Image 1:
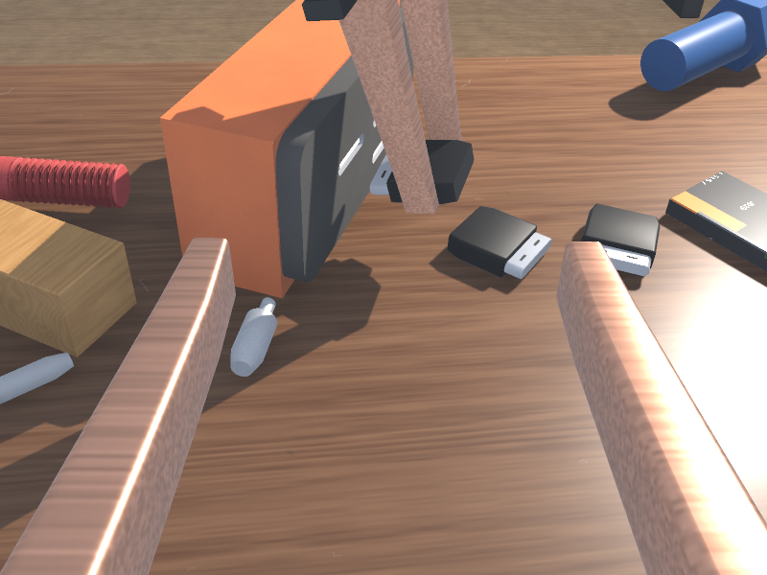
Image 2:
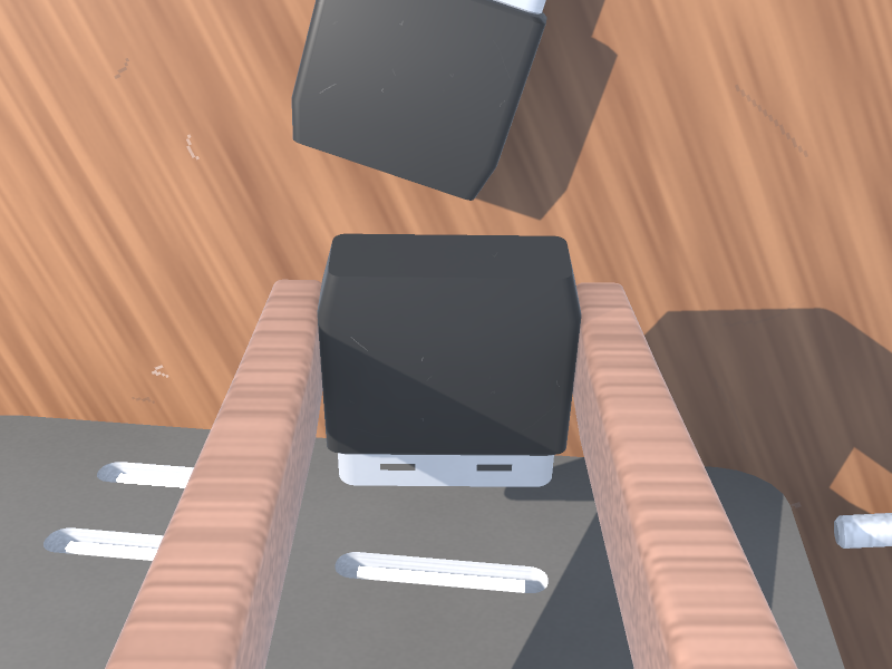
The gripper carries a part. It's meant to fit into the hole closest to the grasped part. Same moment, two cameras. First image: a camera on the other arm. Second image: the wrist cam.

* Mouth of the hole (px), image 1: (351, 153)
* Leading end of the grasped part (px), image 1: (381, 169)
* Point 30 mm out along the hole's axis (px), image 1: (419, 168)
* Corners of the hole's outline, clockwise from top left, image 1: (363, 130), (363, 143), (338, 178), (338, 165)
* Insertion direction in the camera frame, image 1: [-0.95, -0.23, 0.21]
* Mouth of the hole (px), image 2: (440, 572)
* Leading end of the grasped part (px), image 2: (445, 473)
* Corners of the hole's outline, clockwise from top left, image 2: (340, 550), (547, 568), (546, 595), (331, 576)
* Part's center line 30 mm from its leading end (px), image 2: (449, 297)
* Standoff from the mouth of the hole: 13.5 mm
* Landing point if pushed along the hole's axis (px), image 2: (443, 552)
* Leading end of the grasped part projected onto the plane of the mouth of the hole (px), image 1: (351, 163)
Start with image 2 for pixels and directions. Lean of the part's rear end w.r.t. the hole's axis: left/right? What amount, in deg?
0 degrees
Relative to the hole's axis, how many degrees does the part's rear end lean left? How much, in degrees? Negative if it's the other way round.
0
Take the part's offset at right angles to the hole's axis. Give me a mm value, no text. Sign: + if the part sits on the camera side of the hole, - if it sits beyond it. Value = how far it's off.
-4.7
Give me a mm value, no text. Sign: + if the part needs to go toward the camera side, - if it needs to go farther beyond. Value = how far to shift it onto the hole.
4.7
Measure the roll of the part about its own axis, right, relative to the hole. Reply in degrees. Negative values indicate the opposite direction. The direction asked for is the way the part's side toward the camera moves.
7
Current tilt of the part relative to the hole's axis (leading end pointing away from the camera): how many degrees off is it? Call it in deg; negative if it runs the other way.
13
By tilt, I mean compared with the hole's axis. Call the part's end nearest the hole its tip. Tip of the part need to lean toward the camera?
Yes
